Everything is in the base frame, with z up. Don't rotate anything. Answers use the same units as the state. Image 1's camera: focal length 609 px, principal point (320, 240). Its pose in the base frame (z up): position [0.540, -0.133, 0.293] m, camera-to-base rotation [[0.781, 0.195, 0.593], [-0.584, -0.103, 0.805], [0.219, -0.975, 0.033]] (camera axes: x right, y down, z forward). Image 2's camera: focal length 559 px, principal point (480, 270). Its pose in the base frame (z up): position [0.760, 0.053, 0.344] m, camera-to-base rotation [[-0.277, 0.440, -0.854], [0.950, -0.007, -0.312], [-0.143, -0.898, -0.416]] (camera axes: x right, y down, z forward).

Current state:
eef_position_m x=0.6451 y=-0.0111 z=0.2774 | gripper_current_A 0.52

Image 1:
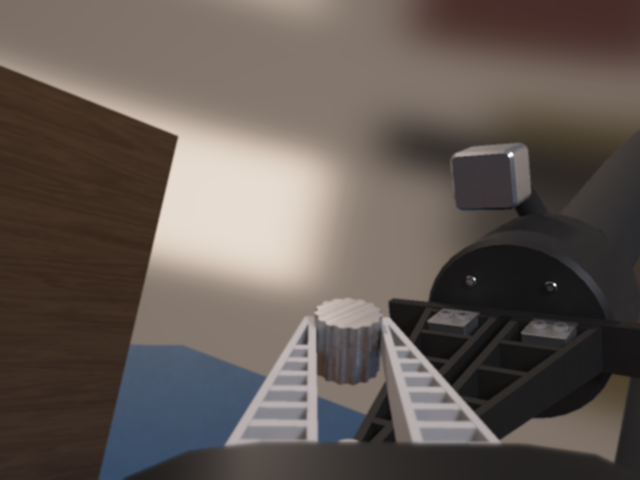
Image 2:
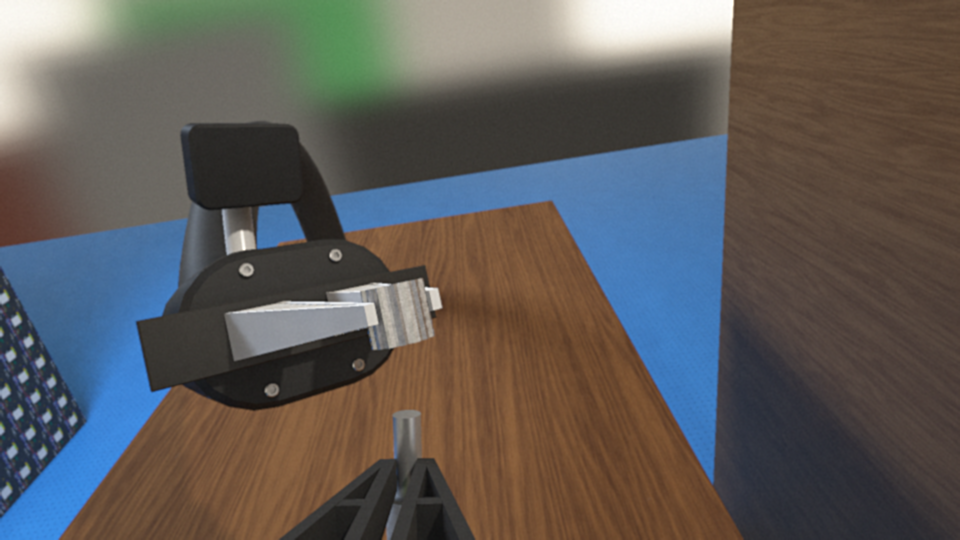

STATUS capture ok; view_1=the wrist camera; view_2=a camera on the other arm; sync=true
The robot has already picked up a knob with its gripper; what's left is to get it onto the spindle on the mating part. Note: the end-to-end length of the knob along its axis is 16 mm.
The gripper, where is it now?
x=0.6451 y=-0.0111 z=0.2774
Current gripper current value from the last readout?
0.52 A
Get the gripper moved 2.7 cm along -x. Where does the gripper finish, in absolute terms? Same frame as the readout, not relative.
x=0.6181 y=-0.0111 z=0.2774
